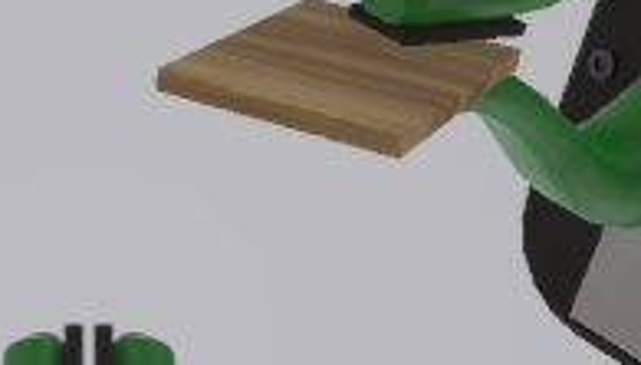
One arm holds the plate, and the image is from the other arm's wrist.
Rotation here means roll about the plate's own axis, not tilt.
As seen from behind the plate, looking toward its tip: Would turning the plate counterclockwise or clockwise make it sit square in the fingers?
Counterclockwise
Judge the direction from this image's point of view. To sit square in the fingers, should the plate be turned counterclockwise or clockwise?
Clockwise
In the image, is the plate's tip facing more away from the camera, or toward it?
Toward
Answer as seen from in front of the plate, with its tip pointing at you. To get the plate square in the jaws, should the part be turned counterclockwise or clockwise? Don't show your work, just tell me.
Clockwise
